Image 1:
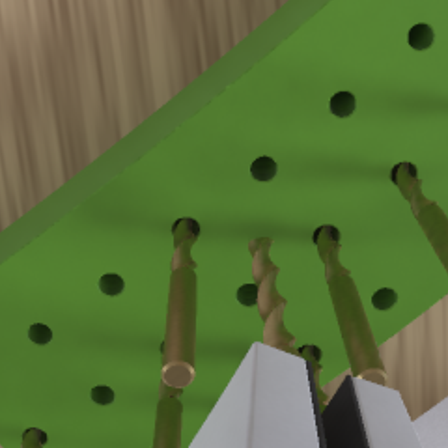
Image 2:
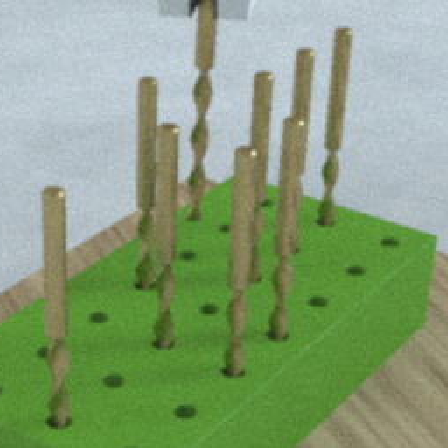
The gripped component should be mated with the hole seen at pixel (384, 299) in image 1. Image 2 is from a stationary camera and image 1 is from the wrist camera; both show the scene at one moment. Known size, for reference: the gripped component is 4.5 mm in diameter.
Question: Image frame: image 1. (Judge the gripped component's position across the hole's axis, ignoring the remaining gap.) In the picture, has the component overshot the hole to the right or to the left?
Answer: It has overshot to the left.

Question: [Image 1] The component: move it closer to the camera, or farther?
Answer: Farther
